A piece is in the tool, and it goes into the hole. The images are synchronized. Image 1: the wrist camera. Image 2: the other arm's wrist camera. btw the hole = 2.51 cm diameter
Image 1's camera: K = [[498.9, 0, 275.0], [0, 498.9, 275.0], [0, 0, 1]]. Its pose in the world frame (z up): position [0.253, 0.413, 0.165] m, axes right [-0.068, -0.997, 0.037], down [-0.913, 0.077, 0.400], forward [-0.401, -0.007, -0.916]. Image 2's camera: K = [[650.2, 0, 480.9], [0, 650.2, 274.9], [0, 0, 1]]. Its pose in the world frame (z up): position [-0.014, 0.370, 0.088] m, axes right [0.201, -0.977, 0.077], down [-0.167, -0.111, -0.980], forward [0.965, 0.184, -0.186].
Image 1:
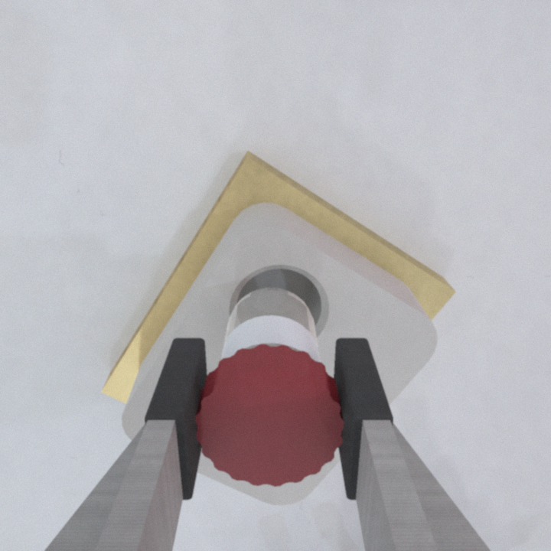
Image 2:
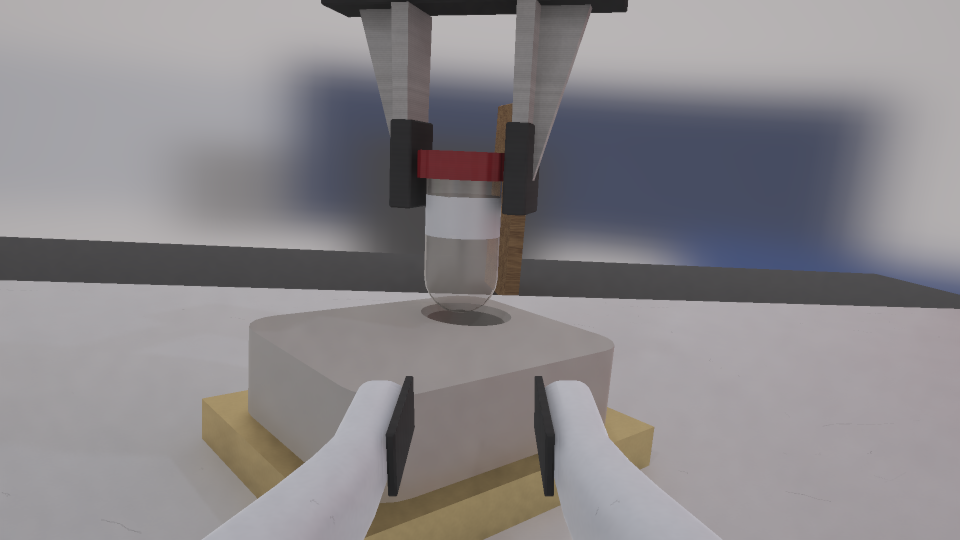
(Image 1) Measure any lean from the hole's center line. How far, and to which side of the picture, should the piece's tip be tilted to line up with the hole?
2.1° to the left
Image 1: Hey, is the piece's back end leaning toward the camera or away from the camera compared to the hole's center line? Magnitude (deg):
toward, 0.3 degrees
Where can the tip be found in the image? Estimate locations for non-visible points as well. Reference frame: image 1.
(271, 311)
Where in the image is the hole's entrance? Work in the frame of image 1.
(279, 311)
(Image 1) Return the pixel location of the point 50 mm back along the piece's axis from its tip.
(269, 428)
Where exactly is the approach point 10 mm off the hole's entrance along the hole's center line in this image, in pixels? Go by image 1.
(281, 328)
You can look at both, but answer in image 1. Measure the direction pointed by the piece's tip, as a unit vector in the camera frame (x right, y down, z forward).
[0.00, -0.40, 0.92]
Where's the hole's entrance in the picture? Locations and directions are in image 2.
(466, 313)
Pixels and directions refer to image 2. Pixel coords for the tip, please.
(459, 311)
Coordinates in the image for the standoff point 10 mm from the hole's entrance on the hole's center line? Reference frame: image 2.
(468, 283)
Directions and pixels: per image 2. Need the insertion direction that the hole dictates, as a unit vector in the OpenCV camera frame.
[-0.08, 0.98, 0.19]
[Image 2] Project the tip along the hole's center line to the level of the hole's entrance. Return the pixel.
(459, 312)
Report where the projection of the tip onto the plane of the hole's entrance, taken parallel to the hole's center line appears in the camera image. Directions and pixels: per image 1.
(271, 310)
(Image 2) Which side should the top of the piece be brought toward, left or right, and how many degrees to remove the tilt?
Right, 2.0°
